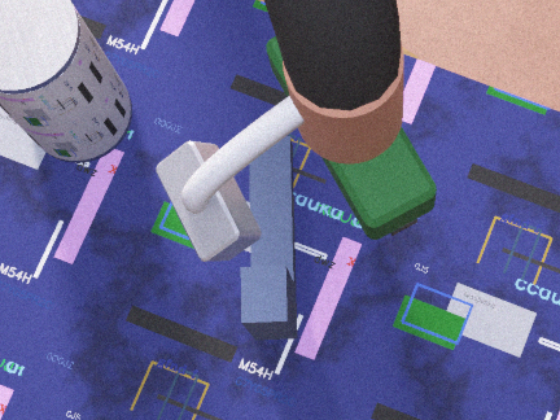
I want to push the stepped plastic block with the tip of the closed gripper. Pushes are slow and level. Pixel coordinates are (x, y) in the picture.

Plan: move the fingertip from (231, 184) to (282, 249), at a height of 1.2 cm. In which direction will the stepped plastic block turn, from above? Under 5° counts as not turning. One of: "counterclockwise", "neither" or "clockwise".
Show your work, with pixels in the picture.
In the picture, it goes mostly down.
The center of mass is at (271, 262).
The push's line passes right of the center of mass.
Pushing down, right of the center of mass, turns it clockwise.
Answer: clockwise
